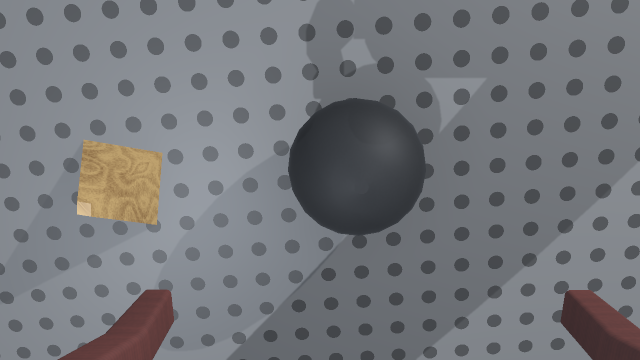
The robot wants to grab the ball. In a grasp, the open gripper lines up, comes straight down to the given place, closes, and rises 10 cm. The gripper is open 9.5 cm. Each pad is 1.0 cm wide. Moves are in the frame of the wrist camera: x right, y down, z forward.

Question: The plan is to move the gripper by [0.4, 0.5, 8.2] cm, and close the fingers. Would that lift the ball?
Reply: No
